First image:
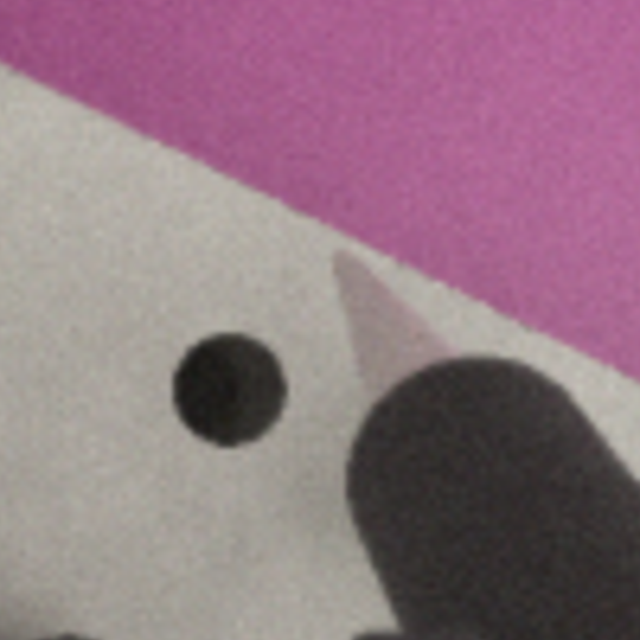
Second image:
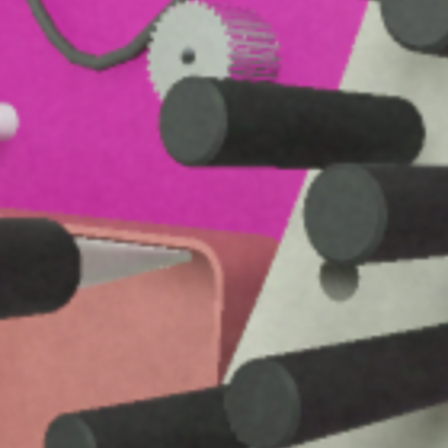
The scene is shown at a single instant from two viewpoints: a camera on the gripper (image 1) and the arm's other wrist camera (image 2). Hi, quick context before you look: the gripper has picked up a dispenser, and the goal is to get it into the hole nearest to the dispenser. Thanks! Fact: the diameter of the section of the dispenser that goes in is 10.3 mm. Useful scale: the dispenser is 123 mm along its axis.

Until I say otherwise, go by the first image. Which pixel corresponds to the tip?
(343, 261)

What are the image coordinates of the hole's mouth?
(229, 389)

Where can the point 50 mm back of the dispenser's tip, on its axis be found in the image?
(456, 450)

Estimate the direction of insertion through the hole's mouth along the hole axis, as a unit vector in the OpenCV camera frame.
[0.00, 0.03, 1.00]

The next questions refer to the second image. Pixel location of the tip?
(186, 256)

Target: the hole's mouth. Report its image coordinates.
(338, 277)

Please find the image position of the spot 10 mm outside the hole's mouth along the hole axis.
(313, 279)

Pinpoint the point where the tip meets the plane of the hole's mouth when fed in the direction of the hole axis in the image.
(302, 248)

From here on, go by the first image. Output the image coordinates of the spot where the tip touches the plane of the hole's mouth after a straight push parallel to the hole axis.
(292, 281)

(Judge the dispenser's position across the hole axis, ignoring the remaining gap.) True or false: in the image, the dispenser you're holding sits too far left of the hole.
False

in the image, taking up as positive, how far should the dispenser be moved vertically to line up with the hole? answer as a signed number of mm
-10 mm

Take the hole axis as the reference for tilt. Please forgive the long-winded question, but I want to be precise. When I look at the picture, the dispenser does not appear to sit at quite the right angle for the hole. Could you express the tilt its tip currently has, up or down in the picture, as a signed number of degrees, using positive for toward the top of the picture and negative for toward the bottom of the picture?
+16.5°

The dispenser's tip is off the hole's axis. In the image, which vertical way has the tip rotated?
Up

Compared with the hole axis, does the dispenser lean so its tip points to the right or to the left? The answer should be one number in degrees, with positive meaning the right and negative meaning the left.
-1.4

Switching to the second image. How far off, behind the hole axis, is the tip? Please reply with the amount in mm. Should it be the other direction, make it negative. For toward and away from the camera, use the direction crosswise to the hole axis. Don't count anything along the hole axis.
10

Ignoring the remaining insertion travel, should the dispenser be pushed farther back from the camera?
No.
